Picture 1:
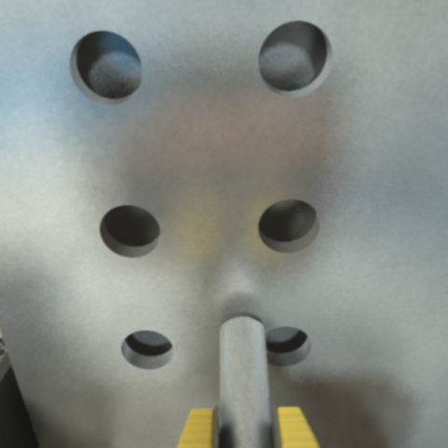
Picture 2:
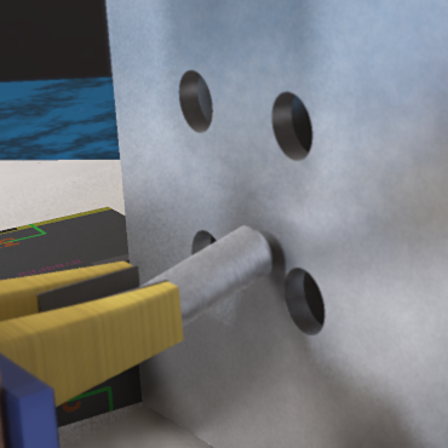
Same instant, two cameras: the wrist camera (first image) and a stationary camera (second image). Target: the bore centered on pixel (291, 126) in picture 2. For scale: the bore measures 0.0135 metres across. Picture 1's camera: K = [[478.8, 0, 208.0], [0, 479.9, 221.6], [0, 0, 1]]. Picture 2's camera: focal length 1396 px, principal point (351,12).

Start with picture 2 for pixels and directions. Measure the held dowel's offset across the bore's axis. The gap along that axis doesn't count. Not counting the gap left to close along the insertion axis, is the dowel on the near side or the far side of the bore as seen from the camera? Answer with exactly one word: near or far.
far
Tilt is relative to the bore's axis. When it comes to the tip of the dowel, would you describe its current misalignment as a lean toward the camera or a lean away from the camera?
Toward
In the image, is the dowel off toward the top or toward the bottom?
Bottom
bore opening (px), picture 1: (288,226)
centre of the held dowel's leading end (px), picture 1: (242,326)
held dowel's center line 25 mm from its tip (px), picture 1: (246,431)
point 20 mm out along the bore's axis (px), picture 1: (303,281)
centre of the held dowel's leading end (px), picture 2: (259,247)
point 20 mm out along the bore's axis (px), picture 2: (202,147)
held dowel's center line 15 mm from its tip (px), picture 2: (198,284)
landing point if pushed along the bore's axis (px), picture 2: (269,244)
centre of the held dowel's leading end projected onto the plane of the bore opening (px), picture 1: (241,319)
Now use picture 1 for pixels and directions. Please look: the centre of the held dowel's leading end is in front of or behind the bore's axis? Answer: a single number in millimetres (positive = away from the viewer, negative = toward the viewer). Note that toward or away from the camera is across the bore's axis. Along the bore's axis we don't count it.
24
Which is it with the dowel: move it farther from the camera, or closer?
Move it closer to the camera, 24 mm.
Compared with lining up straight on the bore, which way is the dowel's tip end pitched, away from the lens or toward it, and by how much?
Toward the lens, 15°
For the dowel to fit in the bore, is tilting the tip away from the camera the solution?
Yes
